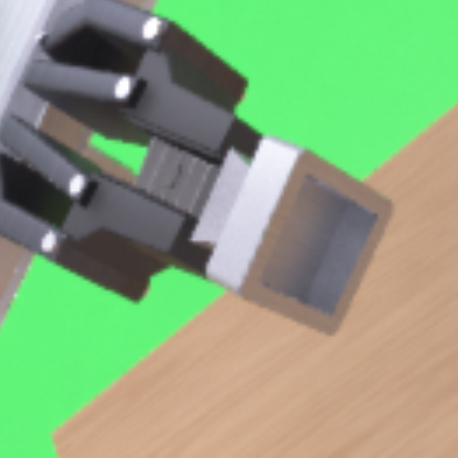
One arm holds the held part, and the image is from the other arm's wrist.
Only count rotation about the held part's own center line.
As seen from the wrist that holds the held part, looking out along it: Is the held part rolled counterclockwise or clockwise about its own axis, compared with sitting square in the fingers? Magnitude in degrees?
4° clockwise
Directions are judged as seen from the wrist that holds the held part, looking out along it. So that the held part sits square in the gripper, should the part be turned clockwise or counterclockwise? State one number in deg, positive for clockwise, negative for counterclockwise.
-4
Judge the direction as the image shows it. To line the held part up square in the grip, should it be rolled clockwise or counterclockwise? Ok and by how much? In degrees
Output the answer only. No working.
4° clockwise
